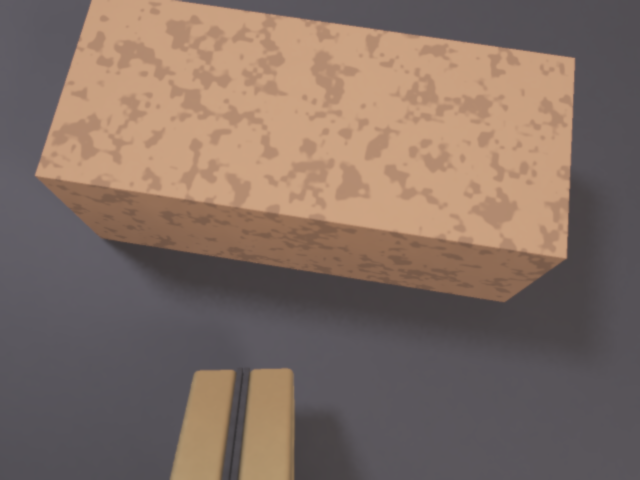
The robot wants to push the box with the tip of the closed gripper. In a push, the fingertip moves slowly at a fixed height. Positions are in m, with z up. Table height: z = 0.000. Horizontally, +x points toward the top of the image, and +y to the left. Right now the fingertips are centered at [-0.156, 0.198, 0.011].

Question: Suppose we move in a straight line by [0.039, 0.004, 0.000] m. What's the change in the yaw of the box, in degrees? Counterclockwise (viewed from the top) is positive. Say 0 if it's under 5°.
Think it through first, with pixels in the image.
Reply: The push goes from [245, 390] to [230, 157].
In the image, it goes mostly up.
The center of mass is at [314, 156]. Projected to the push's height, it's at [314, 164].
The push's line passes left of the center of mass.
Pushing up, left of the center of mass, turns it clockwise.
Answer: -24
